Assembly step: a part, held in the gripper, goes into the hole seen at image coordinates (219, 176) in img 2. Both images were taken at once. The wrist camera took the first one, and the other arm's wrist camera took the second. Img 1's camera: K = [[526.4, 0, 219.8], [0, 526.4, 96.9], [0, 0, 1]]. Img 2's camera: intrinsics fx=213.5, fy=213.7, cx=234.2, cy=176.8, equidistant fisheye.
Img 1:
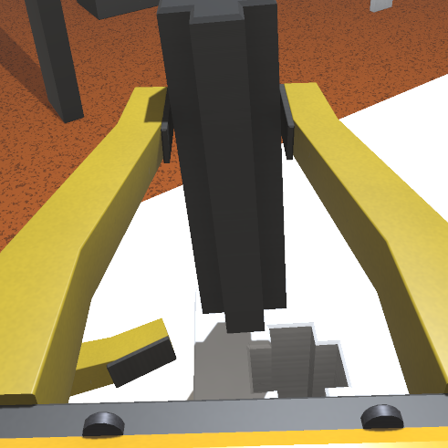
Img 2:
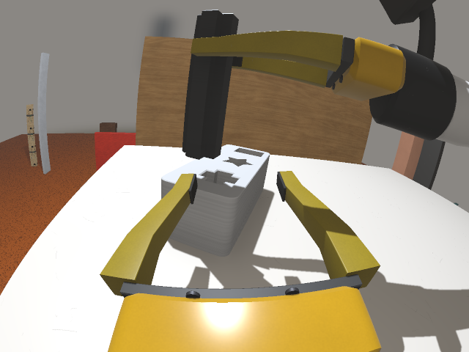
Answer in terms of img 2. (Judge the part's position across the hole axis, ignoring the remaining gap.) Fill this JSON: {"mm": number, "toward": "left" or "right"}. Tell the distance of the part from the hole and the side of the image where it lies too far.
{"mm": 18.2, "toward": "left"}
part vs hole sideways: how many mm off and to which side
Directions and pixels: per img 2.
18.2 mm, left
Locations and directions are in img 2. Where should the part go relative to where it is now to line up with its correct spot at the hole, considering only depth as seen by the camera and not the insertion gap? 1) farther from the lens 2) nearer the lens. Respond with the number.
1
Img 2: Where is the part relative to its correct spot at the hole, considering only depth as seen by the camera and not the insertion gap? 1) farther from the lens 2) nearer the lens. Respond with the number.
2
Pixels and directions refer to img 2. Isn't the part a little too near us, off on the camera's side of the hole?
Yes
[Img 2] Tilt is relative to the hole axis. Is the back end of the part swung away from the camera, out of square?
No
